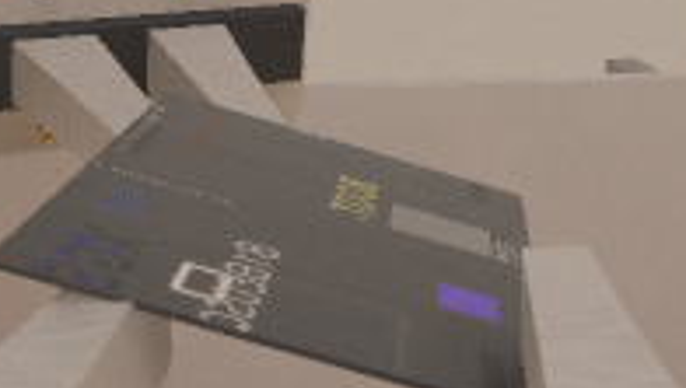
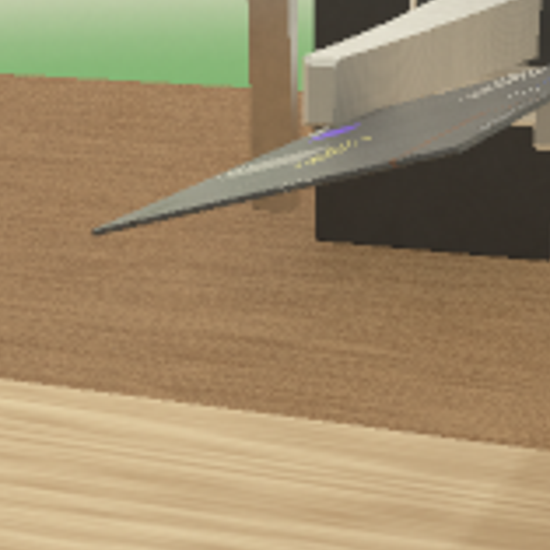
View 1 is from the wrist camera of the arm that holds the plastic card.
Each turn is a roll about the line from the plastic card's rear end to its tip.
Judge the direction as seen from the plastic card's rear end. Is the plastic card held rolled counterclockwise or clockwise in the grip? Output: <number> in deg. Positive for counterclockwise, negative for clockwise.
-18
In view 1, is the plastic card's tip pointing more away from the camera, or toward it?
Away
